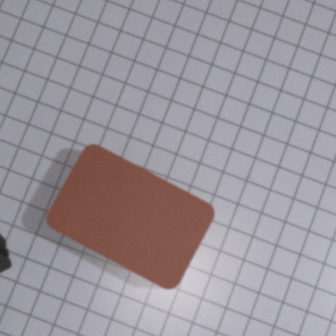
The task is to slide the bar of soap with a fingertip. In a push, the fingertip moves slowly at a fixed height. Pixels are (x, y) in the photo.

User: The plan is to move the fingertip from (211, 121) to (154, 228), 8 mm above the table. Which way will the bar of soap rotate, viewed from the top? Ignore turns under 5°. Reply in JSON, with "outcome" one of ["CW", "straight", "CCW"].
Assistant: {"outcome": "CW"}
